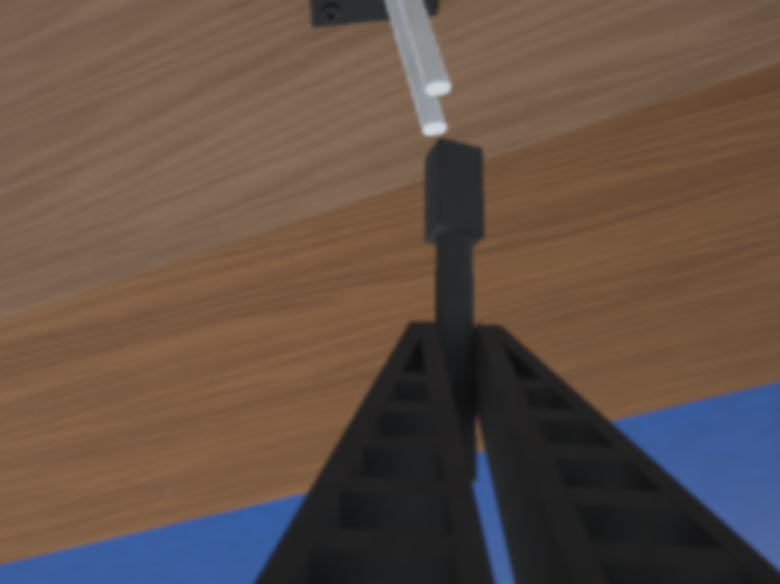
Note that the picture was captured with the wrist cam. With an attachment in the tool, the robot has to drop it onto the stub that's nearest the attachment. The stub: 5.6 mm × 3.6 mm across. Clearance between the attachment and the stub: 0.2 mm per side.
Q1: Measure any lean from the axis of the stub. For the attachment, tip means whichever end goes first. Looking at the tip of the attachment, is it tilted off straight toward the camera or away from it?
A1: Toward
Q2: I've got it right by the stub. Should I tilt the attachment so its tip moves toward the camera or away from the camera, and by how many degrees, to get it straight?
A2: Tip away from the camera, 6.4°
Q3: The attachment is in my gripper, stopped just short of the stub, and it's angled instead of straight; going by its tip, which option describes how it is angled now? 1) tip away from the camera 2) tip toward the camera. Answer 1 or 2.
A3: 2
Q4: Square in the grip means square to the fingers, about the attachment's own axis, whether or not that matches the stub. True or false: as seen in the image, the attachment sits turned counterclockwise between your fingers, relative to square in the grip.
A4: False
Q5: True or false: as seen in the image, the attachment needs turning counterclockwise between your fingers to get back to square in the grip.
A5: True
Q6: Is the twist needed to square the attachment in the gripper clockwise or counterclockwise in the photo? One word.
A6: counterclockwise
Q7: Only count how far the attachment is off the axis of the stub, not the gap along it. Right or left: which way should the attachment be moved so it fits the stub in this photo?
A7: right
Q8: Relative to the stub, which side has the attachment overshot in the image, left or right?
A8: Left
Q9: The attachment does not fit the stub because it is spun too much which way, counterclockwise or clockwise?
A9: clockwise
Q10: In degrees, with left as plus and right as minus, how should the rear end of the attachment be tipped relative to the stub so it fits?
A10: -13.7°
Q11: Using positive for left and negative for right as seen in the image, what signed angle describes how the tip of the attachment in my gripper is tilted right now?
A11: -13.7°
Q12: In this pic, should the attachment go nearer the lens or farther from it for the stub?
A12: Farther
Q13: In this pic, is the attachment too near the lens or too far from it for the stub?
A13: Too near
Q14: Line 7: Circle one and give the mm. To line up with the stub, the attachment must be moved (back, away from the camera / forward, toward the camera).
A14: Back, away from the camera, 1.0 mm
